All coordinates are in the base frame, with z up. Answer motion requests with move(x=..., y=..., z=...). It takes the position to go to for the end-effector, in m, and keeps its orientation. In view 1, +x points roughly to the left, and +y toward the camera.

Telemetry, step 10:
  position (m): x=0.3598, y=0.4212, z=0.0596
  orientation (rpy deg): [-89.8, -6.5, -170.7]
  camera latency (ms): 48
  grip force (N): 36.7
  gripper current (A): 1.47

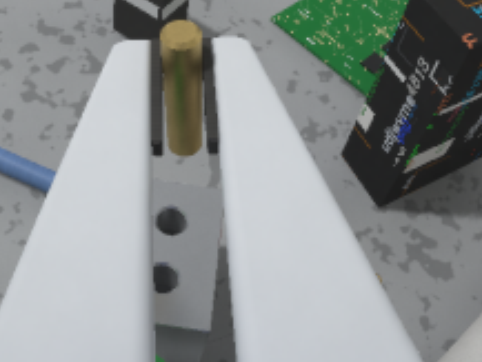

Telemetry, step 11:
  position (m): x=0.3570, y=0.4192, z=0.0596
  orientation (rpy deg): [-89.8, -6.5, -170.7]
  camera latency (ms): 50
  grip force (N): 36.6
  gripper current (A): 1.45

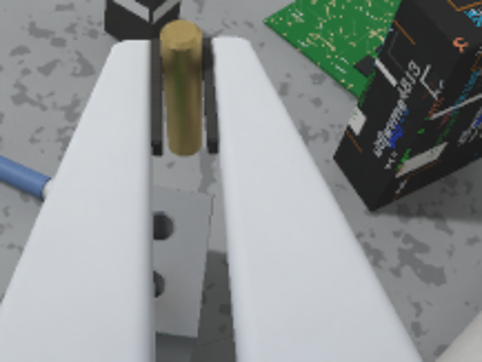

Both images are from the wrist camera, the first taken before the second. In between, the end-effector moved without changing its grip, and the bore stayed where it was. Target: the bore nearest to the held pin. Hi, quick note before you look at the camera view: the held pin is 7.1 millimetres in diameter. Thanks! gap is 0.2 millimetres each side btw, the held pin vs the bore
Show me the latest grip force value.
36.6 N
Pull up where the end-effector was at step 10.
x=0.3598, y=0.4212, z=0.0596
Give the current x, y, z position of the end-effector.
x=0.3570, y=0.4192, z=0.0596
